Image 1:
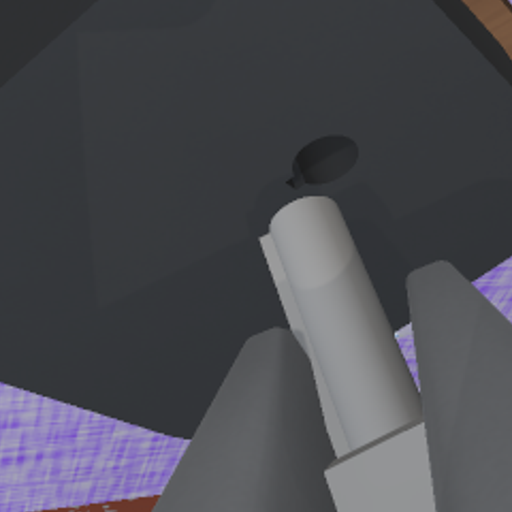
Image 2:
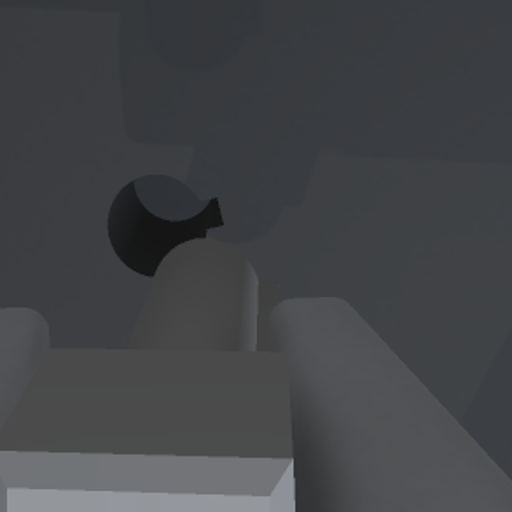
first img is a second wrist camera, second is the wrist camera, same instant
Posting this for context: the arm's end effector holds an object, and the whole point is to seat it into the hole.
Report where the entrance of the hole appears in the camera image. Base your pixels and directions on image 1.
x=325, y=160
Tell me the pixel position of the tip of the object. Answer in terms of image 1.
x=304, y=220
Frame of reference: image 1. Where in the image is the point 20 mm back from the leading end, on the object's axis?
x=359, y=357
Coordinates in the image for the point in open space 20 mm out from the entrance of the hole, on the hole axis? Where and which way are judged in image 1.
x=376, y=279
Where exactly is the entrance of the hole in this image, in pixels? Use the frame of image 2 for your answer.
x=156, y=225
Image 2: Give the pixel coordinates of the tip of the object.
x=206, y=295
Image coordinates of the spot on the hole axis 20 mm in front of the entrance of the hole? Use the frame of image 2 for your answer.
x=131, y=296
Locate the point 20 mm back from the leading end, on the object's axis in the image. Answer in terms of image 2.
x=188, y=387
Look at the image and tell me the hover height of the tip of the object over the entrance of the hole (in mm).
9.6 mm
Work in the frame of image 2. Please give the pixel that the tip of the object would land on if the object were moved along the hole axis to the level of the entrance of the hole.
x=211, y=261
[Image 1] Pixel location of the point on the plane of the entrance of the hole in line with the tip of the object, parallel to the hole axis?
x=283, y=165
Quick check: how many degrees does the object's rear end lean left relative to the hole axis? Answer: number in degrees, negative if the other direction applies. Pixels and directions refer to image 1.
-0.7
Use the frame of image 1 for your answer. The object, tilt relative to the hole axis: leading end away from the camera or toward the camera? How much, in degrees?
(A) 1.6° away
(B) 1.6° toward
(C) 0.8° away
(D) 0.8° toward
B
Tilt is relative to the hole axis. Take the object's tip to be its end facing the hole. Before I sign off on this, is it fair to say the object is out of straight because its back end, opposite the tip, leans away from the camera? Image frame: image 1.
Yes
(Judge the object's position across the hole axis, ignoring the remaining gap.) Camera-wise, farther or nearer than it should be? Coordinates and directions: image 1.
Nearer
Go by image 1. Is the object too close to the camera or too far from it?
Too close
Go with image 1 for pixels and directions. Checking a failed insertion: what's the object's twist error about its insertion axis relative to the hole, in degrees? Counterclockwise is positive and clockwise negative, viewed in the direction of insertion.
-12.3°
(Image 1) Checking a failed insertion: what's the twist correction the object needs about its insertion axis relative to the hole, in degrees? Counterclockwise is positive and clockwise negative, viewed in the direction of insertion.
12.3°
